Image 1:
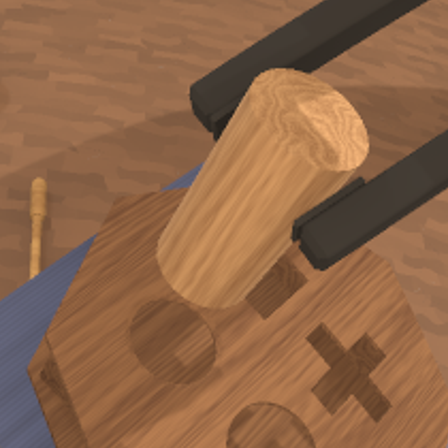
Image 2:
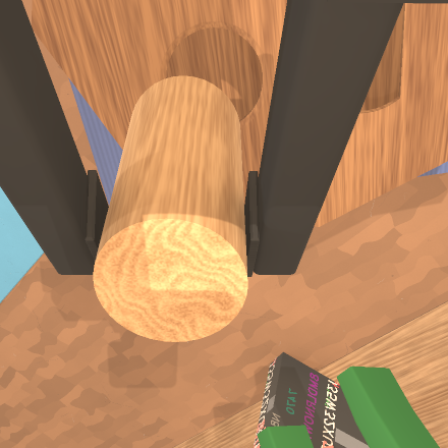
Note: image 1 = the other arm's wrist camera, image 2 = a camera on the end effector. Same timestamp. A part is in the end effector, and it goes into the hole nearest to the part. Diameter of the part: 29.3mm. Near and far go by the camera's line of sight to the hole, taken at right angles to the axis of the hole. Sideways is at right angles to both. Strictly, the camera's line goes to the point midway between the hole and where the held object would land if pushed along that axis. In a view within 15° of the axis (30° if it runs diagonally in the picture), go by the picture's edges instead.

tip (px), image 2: [185, 133]
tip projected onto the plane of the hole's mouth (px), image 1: [159, 319]
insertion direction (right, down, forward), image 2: [-0.03, -0.70, 0.72]
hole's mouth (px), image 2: [214, 82]
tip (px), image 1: [205, 262]
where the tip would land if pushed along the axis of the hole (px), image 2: [188, 83]
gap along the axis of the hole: 37.0 mm
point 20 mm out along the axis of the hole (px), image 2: [215, 107]
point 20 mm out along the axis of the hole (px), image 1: [199, 312]

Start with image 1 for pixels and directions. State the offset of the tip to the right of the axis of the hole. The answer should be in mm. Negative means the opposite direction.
-7.9
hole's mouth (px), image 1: [175, 339]

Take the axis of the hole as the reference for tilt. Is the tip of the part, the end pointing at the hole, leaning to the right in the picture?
Yes

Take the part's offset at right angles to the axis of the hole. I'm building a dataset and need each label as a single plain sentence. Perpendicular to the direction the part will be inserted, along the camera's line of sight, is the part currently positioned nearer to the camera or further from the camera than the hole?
It is positioned further from the camera.

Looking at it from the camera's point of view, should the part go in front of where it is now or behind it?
front

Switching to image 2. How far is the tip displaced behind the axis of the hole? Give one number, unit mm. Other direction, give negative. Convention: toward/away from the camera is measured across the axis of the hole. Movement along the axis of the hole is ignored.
0.4

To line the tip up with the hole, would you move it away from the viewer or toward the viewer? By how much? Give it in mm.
toward, 0.4 mm

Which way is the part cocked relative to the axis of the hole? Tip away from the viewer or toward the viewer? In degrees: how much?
toward, 1.5°

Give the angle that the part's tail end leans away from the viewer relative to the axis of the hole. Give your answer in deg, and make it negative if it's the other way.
1.5
